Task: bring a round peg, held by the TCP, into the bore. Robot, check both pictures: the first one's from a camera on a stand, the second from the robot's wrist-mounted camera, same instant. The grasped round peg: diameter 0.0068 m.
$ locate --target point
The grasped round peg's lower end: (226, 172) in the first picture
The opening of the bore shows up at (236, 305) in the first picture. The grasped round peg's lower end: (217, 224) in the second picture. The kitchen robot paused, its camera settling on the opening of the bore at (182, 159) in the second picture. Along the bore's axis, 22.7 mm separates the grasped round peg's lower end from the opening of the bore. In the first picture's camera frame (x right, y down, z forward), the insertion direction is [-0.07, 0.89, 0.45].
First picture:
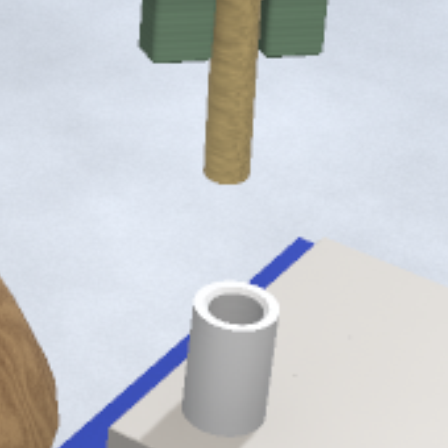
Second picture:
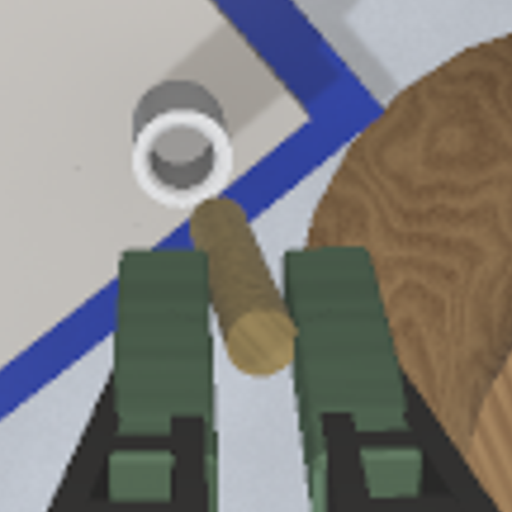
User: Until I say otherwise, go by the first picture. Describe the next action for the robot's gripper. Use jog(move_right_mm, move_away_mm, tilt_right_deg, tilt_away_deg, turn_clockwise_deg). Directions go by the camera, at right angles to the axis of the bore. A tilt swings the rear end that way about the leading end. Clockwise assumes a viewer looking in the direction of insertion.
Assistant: jog(3.9, -0.6, 3, 1, 0)
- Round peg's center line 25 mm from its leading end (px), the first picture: (235, 23)
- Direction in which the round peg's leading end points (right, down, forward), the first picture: [-0.02, 0.89, 0.46]
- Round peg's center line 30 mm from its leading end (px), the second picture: (249, 310)
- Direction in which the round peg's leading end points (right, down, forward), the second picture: [-0.08, -0.09, 0.99]
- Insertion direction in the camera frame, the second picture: [-0.03, -0.09, 1.00]
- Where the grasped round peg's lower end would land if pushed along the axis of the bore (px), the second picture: (208, 174)
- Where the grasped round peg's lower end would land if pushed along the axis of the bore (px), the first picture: (211, 300)
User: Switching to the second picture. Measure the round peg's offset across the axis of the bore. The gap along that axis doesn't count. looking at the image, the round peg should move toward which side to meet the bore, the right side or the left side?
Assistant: the left side
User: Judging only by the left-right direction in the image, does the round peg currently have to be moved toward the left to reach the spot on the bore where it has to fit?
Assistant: Yes
